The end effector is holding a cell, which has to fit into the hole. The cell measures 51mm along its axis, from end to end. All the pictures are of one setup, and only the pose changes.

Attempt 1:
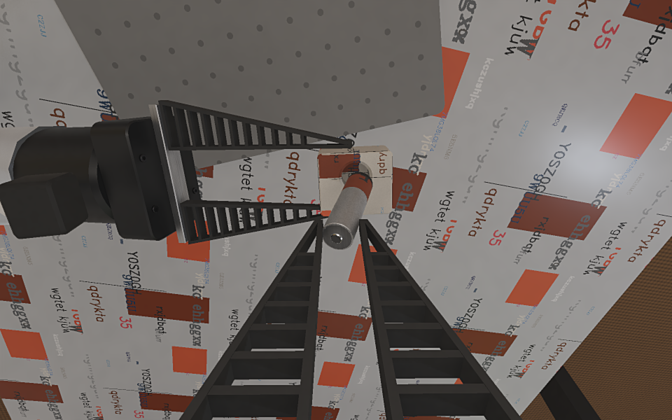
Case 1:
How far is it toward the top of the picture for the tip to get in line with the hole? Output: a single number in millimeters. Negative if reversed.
1.5
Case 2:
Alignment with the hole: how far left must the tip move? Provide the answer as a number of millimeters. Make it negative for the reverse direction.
1.9
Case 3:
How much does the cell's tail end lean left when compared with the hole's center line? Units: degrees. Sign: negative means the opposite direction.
15
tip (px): [360, 183]
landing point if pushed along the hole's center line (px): [359, 179]

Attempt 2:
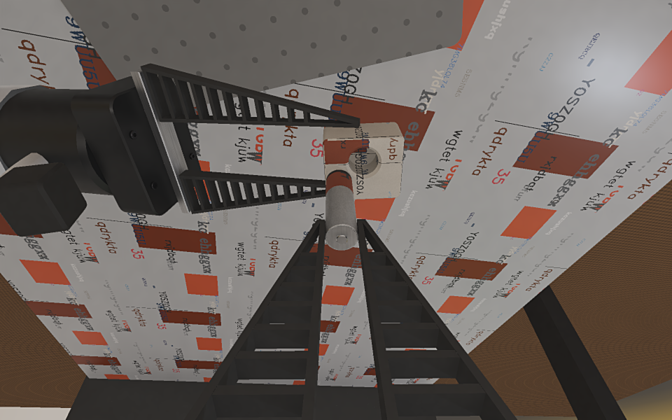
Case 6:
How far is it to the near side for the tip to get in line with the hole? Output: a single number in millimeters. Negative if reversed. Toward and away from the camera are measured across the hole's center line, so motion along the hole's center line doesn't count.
8.8
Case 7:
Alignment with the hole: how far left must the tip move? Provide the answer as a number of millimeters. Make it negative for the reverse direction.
-14.2
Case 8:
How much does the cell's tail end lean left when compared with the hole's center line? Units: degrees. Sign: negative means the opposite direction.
-1
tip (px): [338, 180]
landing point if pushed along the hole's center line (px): [338, 179]
